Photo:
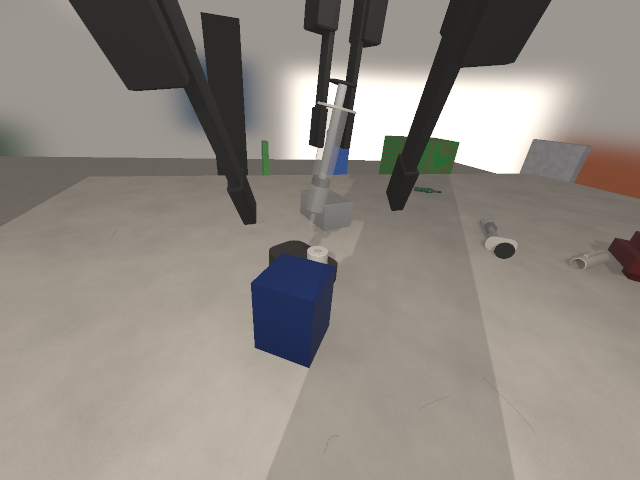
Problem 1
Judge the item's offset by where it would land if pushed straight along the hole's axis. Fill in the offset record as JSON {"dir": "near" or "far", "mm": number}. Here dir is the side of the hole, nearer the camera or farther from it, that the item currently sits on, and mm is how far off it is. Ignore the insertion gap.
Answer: {"dir": "far", "mm": 11}
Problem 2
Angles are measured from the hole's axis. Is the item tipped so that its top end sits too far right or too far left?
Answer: right
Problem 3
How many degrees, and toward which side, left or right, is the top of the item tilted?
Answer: 9 degrees, right
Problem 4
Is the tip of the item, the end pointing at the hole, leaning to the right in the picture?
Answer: No
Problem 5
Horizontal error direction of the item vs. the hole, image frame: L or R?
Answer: L
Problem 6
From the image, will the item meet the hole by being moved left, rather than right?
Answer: No
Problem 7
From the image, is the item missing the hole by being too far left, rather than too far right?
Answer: Yes
